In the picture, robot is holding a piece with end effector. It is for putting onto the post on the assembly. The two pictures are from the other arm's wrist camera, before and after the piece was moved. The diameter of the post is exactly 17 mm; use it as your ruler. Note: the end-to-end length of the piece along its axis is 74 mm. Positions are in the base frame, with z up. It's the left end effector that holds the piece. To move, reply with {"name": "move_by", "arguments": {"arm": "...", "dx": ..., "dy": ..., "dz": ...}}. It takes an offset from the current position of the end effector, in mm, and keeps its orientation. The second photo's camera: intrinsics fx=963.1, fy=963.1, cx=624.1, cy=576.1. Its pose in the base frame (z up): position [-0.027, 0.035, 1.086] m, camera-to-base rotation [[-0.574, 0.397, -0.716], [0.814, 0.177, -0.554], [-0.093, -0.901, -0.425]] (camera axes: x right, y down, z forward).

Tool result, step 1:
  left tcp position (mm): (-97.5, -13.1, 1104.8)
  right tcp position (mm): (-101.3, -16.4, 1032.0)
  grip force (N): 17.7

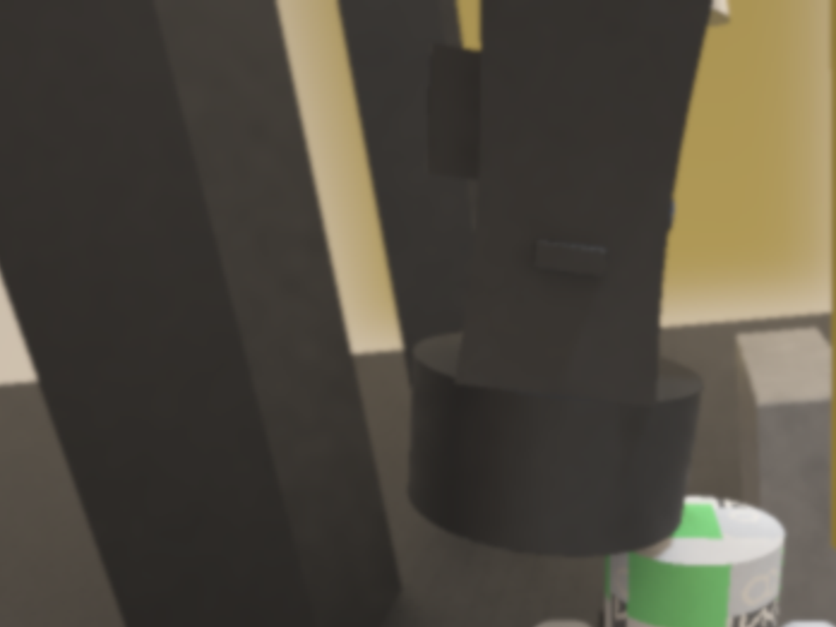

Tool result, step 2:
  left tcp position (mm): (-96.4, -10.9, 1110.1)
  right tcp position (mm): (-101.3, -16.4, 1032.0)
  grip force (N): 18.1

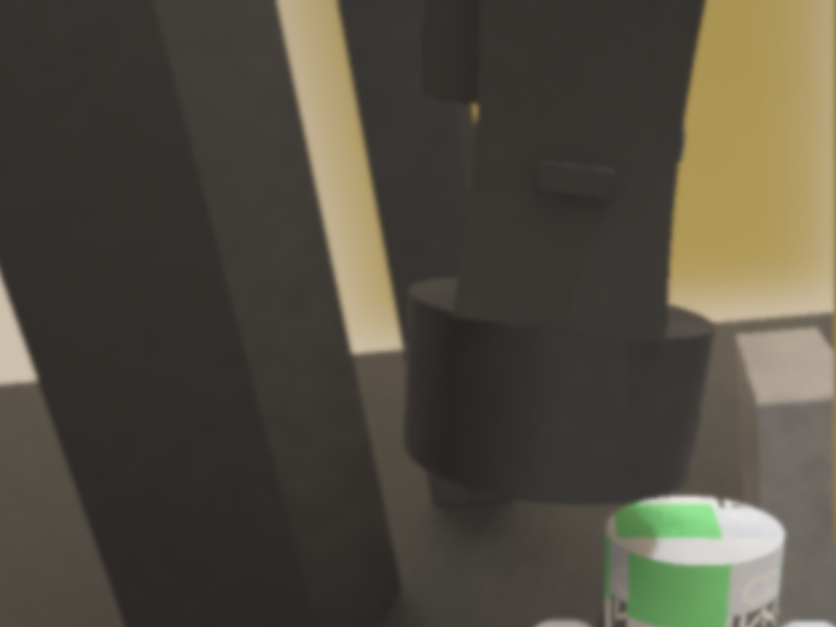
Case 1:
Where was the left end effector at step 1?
(-97.5, -13.1, 1104.8)
